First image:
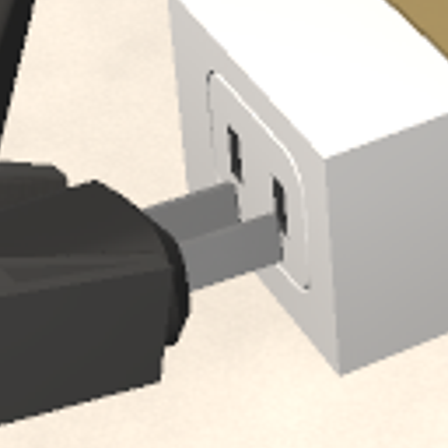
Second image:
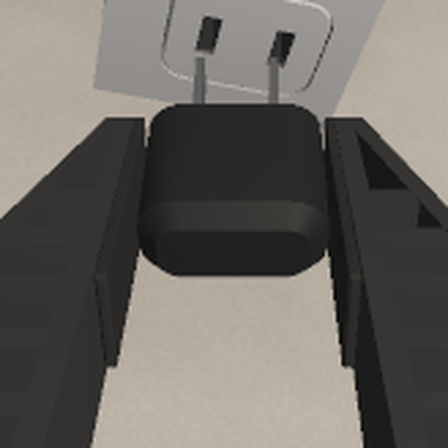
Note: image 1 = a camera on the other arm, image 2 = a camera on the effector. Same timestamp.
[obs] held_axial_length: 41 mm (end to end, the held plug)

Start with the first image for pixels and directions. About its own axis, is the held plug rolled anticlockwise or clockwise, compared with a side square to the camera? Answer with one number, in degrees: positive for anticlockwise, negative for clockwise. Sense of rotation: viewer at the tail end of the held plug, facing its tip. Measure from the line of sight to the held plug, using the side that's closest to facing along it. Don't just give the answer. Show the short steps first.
Across its tip, its midline runs from x=255, y=197 to x=261, y=242
Square to the camera, that would run from x=250, y=196 to x=265, y=243
So it's rolled about 26° clockwise
Answer: -26
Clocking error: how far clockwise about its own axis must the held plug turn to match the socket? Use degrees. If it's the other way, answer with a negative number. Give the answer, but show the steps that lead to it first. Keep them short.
Across its tip, its midline runs from x=255, y=197 to x=261, y=242
Matched to the socket, that would run from x=257, y=199 to x=258, y=239
So it's rolled about 14° anticlockwise
Answer: 14
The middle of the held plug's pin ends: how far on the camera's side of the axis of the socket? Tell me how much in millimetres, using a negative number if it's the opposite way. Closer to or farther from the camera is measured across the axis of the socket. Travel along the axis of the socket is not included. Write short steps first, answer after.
The first image: tip at x=258, y=219, socket at x=257, y=180
The second image: tip at x=237, y=69, socket at x=244, y=42
Let g be the gap along the axis, d the offset away from the first image's camera, and s the offset downward in the first image
s ≈ 4.8 mm
In the first image it looks 1.6 mm out along the axis: 0.95 g + 0.32 d = 1.6
In the second image it looks -1.2 mm across the axis (right is positive): -0.88 d + 0.47 s = -1.2
Solving: g = 0.4 mm, d = 3.9 mm
Answer: -3.9
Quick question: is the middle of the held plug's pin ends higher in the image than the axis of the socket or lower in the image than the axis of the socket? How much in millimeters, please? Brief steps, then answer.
Tip at x=258, y=219, socket at x=257, y=180
Gap along the axis ≈ 0.4 mm
Pushed straight in, it lands at x=260, y=218
Its miss has a component of 37.4 px toward the bottom of the picture
Scale that way ≈ 7.88 px/mm
Offset = 37.4 / 7.88 = 4.7 mm
Answer: lower, 4.7 mm
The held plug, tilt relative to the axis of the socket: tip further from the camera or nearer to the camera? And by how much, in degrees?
further, 2°
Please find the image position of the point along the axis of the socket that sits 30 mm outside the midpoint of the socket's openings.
x=42, y=259
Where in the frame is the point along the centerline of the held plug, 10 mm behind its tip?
x=188, y=242
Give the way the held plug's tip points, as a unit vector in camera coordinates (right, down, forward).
[0.90, -0.23, 0.37]
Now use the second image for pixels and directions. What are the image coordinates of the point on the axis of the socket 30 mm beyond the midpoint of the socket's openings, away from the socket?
x=241, y=176
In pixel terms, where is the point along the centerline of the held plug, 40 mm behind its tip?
x=233, y=250
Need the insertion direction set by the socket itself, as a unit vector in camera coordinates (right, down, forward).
[0.01, -0.75, 0.66]
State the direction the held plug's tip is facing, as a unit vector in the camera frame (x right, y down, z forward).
[0.00, -0.71, 0.70]
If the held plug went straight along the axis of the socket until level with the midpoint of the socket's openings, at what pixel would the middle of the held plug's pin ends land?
x=237, y=68
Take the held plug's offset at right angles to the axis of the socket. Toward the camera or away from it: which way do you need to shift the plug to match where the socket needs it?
Toward
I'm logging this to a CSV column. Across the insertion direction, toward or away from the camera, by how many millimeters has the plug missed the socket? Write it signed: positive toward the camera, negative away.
-6.1
